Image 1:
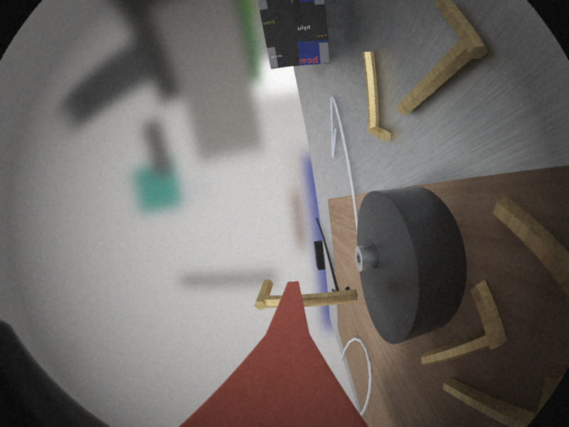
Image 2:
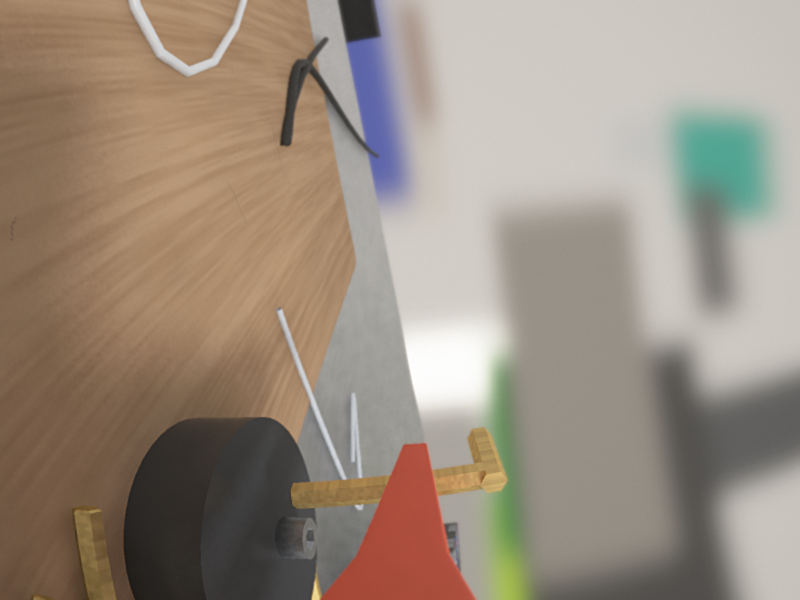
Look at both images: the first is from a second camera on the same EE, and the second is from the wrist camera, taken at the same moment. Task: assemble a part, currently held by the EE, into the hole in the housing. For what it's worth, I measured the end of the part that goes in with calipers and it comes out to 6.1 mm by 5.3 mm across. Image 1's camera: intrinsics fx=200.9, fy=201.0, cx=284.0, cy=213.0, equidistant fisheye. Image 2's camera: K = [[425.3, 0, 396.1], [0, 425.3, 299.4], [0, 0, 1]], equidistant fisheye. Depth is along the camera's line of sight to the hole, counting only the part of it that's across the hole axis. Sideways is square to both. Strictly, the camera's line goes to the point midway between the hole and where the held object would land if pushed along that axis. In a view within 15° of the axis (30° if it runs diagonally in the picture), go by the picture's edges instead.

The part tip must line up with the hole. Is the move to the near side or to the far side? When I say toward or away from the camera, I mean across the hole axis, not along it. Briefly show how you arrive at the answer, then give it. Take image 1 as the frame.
Image 1: tip at (356, 295), hole at (358, 258)
Image 2: tip at (293, 496), hole at (310, 538)
Let g be the gap along the axis, d the offset away from image 1's camera, and s the offset downward in image 1
s ≈ 15.9 mm
In image 1 it looks 2.9 mm out along the axis: 0.97 g + 0.26 d - 0.02 s = 2.9
In image 2 it looks -9.7 mm across the axis (down is positive): -0.99 d - 0.12 s = -9.7
Solving: g = 1.2 mm, d = 7.9 mm
Final answer: Near side
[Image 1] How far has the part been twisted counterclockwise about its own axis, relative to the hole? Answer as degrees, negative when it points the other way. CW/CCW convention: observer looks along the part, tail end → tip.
-1
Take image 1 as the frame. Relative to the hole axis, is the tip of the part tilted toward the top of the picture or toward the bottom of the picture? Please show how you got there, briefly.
Tip at (356, 295)
30 mm back along its center line: (290, 301)
If it were straight, that would be at (290, 304)
The difference has a component of 3.1 px toward the top of the picture
At about 2.14 px/mm, that's 3.1 / 2.14 = 1.4 mm
Its tail end leans asin(1.4 / 30) = 3° that way, so its tip points toward the bottom of the picture
Final answer: Down
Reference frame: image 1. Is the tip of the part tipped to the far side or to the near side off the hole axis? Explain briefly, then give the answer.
If it were straight, the part would be seen about 77° from end-on
It's seen about 81° from end-on
Its tail end leans 81 - 77 = 4° to the far side, so its tip points to the near side
Final answer: Near side
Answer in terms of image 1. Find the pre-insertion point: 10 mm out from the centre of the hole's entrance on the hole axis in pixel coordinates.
(335, 262)
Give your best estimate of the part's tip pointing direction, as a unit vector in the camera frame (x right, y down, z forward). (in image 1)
[0.98, -0.11, -0.16]
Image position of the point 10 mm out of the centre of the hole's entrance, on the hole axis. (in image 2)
(348, 539)
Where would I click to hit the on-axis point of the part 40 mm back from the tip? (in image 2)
(473, 477)
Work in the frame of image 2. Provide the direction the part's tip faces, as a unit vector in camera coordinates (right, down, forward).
[-0.99, 0.14, 0.03]
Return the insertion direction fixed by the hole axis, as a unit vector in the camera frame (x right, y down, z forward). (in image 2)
[-0.99, 0.11, 0.12]
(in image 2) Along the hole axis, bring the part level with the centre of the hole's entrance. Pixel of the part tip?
(288, 495)
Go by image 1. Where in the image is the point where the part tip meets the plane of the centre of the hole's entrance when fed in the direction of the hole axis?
(359, 295)
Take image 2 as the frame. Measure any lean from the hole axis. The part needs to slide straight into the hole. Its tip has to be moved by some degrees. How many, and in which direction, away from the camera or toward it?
3 degrees, away from the camera.
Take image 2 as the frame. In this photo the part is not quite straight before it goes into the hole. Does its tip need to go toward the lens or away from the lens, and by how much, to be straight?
Away from the lens, 3°
